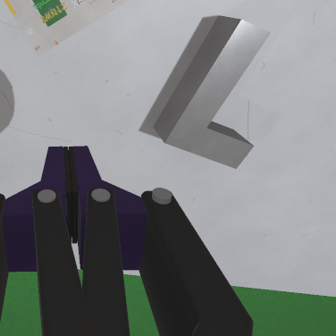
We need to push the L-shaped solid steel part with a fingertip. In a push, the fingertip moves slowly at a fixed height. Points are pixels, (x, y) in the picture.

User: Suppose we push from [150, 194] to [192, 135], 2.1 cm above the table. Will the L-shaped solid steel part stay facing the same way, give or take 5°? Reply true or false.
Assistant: true
